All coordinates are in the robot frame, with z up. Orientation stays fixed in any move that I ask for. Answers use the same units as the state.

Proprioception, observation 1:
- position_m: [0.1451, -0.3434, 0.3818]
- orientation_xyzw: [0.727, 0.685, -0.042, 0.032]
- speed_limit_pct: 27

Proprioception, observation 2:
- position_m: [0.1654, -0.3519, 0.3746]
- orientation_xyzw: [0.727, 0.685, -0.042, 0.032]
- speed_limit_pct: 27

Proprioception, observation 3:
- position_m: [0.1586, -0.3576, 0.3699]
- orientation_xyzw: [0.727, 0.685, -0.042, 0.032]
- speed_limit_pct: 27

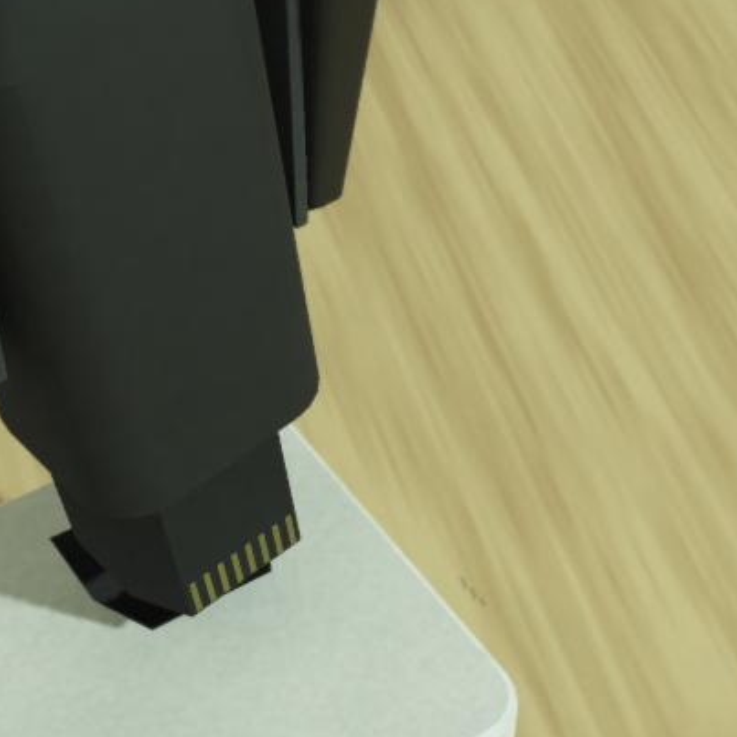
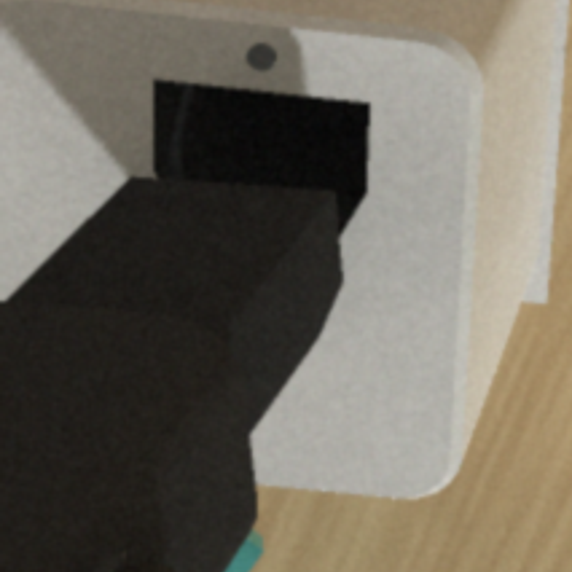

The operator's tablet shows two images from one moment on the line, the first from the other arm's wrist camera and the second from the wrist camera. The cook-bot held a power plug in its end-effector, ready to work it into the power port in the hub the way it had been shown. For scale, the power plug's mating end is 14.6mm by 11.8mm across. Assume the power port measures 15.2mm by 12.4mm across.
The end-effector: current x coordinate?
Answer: 0.1586
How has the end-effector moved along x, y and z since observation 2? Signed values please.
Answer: [-0.0068, -0.0057, -0.0047]
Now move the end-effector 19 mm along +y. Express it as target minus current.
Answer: [0.0000, 0.0190, 0.0000]
